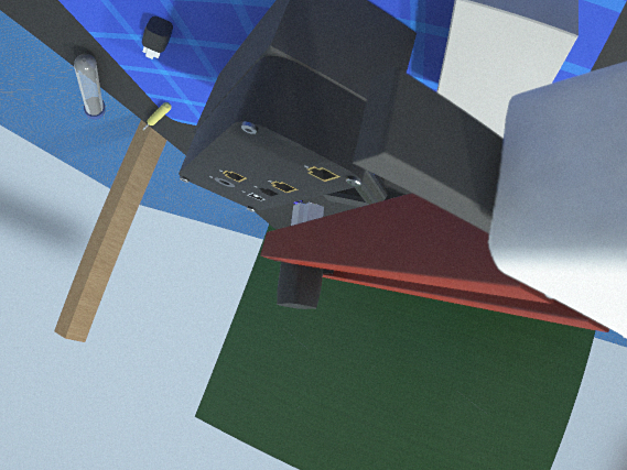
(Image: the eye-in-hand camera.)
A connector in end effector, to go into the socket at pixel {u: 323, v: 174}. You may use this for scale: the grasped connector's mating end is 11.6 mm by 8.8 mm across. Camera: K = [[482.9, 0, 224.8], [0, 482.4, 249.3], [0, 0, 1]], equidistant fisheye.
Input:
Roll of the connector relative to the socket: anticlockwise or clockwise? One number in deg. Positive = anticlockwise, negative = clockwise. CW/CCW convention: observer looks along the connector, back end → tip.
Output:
-3

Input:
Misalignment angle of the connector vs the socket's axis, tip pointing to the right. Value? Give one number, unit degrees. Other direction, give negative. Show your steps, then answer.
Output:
Tip at (309, 207)
30 mm back along its center line: (299, 283)
If it were straight, that would be at (282, 280)
The difference has a component of 17.3 px to the right
At about 2.67 px/mm, that's 17.3 / 2.67 = 6.5 mm
Its back end leans asin(6.5 / 30) = 13° that way, so its tip points to the left
=> -13

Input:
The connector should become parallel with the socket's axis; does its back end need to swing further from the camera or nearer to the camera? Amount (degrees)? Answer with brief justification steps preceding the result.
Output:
If it were straight, the connector would be seen about 76° from end-on
It's seen about 72° from end-on
Its back end leans 76 - 72 = 4° nearer to the camera, so its tip points further from the camera
=> Further, 4°

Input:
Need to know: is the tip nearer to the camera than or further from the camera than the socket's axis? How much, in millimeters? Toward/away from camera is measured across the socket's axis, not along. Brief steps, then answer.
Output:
Tip at (309, 207), socket at (323, 174)
Gap along the axis ≈ 19.7 mm
Pushed straight in, it lands at (324, 161)
Its miss has a component of 12.4 px nearer to the camera
Scale that way ≈ 0.8 px/mm
Offset = 12.4 / 0.8 = 15.5 mm
=> Nearer, 15.5 mm
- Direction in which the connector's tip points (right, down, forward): [0.16, -0.97, 0.20]
